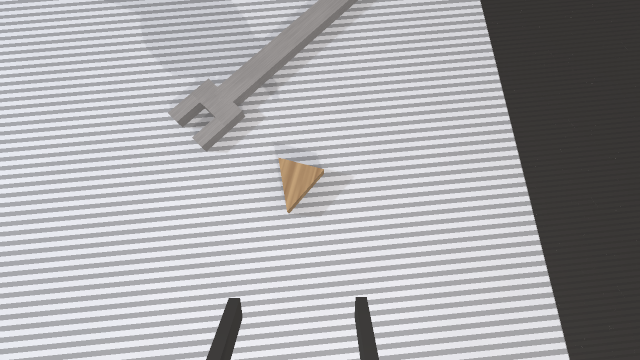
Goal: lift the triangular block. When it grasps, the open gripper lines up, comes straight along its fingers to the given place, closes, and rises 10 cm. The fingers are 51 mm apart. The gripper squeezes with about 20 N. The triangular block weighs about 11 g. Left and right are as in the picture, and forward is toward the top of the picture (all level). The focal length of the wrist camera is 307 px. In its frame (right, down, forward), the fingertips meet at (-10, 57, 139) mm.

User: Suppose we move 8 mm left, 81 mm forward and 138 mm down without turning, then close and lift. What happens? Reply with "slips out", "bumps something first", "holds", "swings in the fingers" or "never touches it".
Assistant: holds

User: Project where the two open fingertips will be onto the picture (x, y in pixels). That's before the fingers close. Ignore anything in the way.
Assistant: (274, 188) and (328, 188)

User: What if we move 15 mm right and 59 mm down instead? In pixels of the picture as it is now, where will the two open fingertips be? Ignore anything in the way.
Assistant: (288, 289) and (368, 288)

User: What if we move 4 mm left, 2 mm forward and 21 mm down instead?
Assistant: (244, 294) and (342, 294)

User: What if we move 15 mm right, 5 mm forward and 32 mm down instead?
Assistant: (284, 286) and (375, 285)

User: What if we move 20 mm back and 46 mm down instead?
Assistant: (259, 327) and (346, 326)
